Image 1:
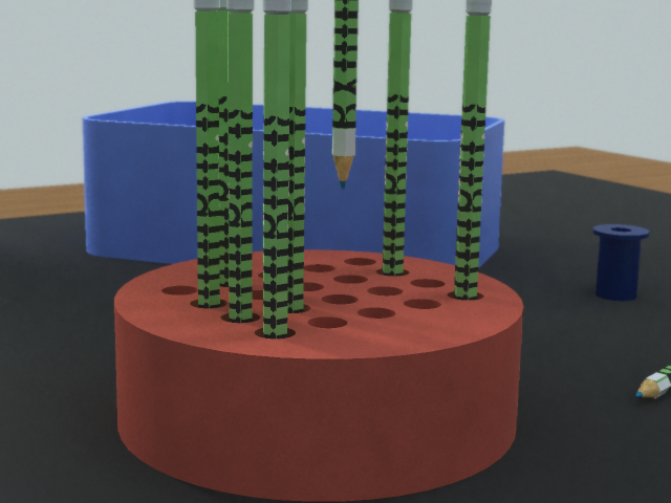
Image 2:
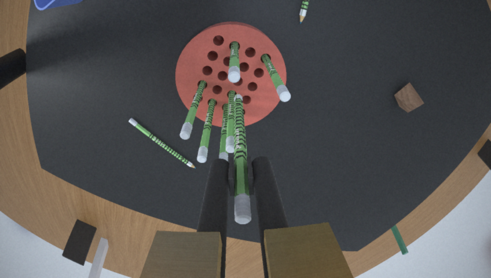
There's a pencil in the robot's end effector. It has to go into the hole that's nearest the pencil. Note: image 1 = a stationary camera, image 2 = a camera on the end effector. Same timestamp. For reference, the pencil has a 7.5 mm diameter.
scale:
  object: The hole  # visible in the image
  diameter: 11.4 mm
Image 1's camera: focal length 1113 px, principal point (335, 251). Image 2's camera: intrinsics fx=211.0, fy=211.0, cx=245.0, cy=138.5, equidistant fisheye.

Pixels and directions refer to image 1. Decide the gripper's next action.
It's lined up and straight, so push it straight in.
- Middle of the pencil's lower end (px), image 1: (342, 188)
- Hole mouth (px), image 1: (339, 299)
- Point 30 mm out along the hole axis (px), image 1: (341, 202)
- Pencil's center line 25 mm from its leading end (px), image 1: (344, 105)
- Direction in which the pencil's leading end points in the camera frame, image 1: [-0.02, 0.97, 0.22]
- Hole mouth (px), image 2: (237, 81)
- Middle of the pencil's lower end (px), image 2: (238, 93)
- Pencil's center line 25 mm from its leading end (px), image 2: (238, 104)
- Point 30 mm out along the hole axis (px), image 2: (238, 91)
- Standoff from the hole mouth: 34.1 mm
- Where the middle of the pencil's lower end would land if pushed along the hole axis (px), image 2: (237, 80)
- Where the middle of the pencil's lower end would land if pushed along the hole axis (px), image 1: (340, 298)
